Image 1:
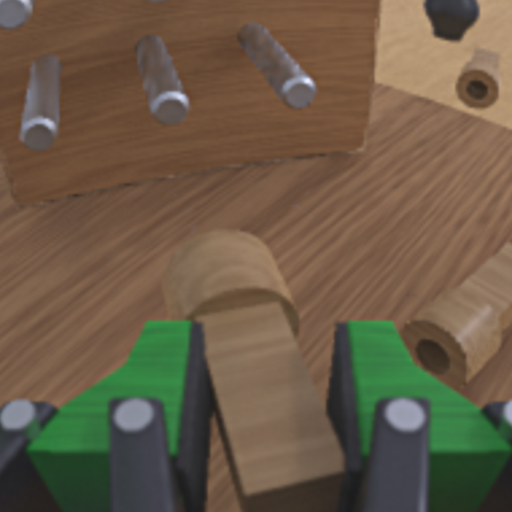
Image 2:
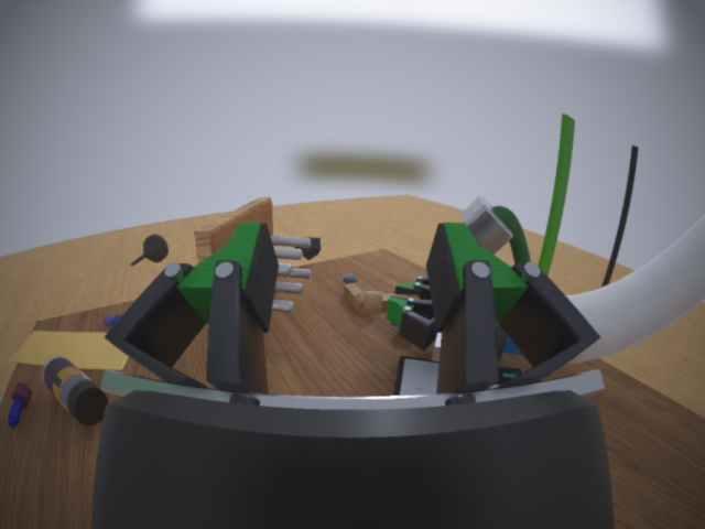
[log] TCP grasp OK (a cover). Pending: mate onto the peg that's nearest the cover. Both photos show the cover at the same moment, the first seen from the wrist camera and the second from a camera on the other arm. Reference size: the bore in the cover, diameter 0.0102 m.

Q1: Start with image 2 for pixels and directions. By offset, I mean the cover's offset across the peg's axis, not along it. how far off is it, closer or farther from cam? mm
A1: farther, 4 mm
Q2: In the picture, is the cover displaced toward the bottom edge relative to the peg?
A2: Yes
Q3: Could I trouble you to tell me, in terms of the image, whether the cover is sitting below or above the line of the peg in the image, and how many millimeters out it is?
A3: Below, 7 mm
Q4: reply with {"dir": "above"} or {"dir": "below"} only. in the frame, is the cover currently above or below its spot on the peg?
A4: {"dir": "below"}
